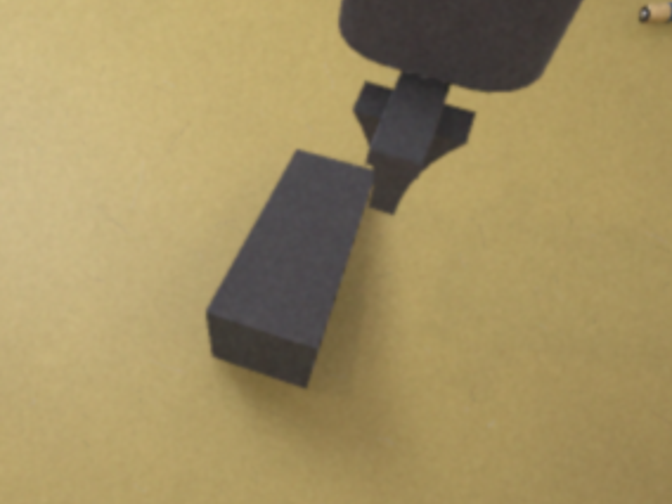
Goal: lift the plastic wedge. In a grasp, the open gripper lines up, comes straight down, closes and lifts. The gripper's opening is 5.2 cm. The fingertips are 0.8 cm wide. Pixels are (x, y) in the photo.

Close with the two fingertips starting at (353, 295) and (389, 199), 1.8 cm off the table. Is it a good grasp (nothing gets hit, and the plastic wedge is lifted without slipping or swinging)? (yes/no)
no
